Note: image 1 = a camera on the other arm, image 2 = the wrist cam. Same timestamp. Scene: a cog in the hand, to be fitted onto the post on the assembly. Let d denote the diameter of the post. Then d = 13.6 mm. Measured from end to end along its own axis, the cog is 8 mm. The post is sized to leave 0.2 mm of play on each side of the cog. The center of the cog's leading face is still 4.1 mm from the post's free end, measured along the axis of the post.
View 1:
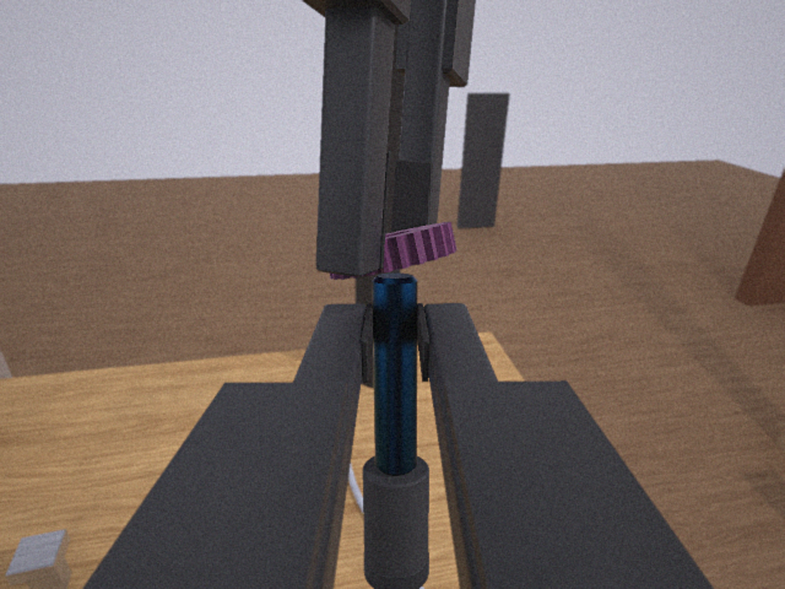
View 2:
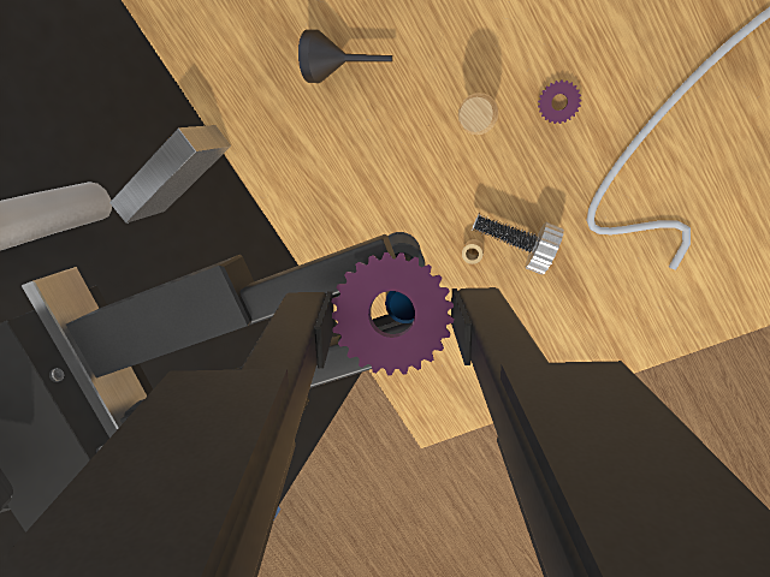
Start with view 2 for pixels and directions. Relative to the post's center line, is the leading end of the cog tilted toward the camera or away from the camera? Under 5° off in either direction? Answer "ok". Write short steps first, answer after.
Leading end at [392, 312]
10 mm back along its center line: [391, 314]
If it were straight, that would be at [393, 321]
The difference has a component of 6.8 px toward the camera
At about 3.25 px/mm, that's 6.8 / 3.25 = 2.1 mm
Its tail end leans asin(2.1 / 10) = 12° that way, so its leading end points away from the camera
Answer: away

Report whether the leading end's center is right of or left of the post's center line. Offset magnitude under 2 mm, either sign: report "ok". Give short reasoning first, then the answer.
Leading end at [392, 312], post at [406, 304]
Gap along the axis ≈ 4.1 mm
Pushed straight on, it lands at [392, 308]
Its miss has a component of 13.6 px left
Scale that way ≈ 3.11 px/mm
Offset = 13.6 / 3.11 = 4.4 mm
Answer: left
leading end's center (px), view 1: [393, 263]
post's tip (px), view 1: [394, 275]
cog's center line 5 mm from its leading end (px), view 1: [389, 246]
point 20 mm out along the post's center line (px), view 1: [394, 207]
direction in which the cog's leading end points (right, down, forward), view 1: [0.22, 0.96, 0.16]
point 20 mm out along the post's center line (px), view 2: [408, 324]
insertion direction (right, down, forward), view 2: [0.01, -0.24, 0.97]
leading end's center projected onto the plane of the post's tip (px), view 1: [393, 277]

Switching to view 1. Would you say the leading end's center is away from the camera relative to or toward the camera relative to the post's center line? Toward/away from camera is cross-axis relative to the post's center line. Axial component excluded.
toward

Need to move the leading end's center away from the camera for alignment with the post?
yes
